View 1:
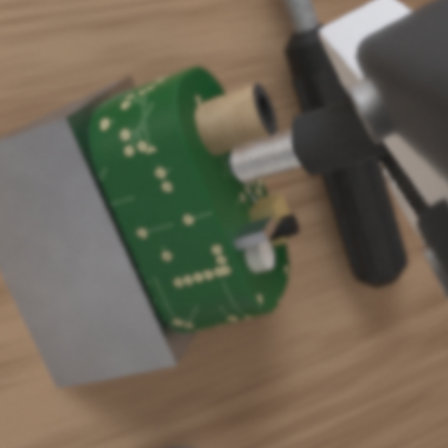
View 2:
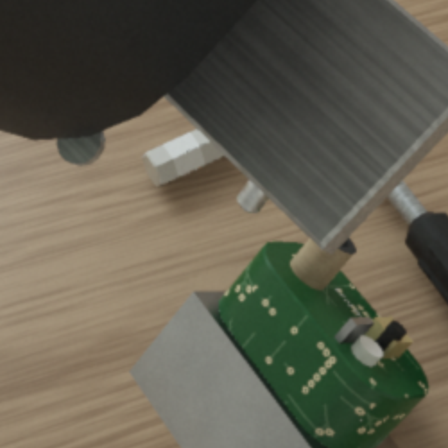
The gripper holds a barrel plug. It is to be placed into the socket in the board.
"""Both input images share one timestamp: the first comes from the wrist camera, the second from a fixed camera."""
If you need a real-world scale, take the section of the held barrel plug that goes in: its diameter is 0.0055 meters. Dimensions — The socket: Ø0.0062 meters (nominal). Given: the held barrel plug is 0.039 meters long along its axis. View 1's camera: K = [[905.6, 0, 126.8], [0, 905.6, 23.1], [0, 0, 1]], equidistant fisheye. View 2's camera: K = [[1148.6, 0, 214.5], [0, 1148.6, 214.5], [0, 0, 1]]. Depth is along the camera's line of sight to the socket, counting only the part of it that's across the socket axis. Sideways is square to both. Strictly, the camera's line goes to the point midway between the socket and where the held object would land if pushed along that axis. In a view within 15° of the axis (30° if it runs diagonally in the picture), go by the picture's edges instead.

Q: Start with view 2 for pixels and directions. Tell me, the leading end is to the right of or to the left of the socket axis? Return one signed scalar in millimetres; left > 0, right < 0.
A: +19.9

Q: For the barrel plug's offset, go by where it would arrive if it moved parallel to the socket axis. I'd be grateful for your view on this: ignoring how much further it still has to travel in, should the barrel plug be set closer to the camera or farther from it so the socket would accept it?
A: farther

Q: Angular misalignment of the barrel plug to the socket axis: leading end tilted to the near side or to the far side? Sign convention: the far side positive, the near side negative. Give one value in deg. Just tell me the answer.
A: +5

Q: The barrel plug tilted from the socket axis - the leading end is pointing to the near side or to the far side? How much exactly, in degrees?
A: Far side, 5°
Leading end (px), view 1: (236, 165)
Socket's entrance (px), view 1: (265, 109)
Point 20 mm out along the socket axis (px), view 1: (364, 74)
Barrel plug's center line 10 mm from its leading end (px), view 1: (299, 147)
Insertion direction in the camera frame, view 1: [-0.84, 0.35, 0.41]
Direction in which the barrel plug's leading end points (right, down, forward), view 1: [-0.80, 0.32, 0.50]
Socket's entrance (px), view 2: (338, 238)
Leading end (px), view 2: (246, 206)
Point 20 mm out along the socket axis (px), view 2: (391, 175)
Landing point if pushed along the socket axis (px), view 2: (228, 229)
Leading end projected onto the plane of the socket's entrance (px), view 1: (197, 178)

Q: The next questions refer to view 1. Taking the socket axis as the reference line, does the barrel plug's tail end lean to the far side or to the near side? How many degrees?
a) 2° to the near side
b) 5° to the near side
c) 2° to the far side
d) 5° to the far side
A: b

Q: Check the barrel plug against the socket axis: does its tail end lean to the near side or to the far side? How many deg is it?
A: Near side, 5°
